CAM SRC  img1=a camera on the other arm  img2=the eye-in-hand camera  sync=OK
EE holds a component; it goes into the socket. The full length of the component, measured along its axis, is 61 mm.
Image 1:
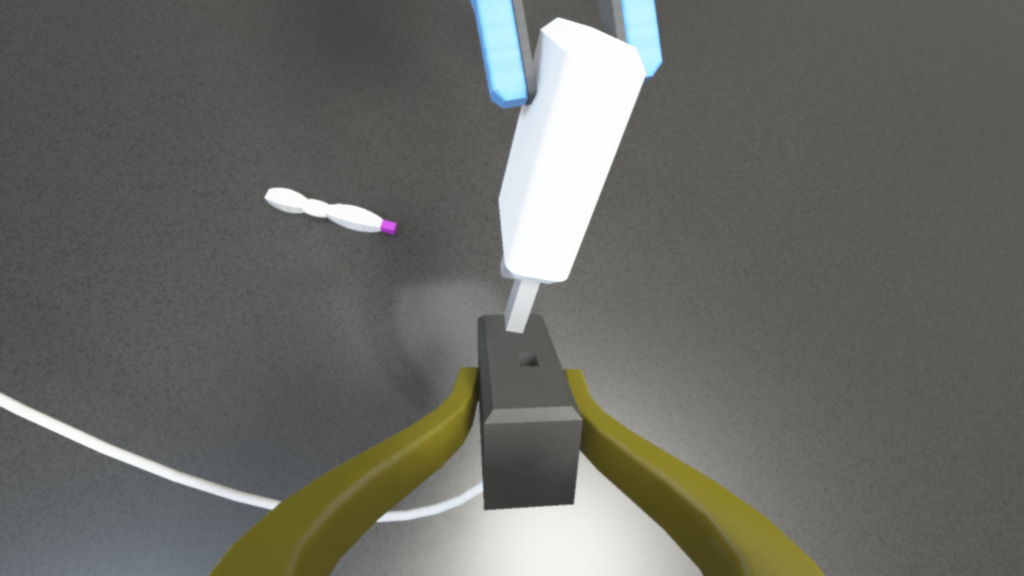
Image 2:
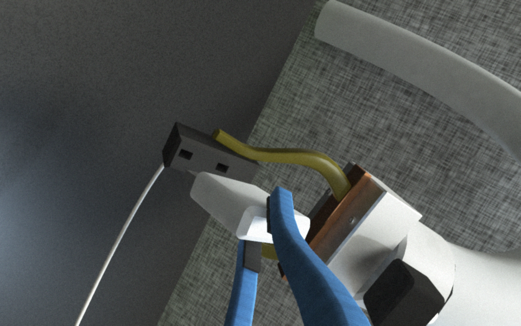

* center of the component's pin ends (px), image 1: (510, 296)
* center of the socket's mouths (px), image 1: (522, 338)
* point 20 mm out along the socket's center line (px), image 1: (525, 268)
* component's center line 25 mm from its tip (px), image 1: (536, 209)
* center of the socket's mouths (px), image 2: (204, 161)
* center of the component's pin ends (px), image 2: (207, 178)
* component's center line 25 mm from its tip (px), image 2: (232, 196)
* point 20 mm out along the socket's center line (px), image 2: (210, 177)
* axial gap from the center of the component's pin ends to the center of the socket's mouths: 13.0 mm
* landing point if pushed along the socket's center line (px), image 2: (203, 168)
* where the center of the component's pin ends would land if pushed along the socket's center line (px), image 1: (508, 341)

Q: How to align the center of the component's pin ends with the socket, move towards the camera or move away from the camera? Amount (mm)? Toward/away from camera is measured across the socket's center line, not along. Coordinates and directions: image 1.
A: 2.0 mm away

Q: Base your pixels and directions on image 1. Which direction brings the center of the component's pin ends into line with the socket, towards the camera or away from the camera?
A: away

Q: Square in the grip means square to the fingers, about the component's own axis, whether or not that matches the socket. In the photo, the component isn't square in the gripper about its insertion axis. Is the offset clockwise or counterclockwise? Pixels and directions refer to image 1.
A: Clockwise

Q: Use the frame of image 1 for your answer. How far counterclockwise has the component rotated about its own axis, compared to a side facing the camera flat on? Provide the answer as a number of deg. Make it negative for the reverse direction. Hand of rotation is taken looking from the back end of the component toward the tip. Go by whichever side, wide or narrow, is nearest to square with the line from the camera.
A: 13

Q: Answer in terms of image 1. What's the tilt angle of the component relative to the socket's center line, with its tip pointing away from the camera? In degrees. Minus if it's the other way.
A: 14

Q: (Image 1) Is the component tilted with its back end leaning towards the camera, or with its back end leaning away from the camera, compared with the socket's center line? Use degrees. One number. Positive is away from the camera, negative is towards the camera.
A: -14
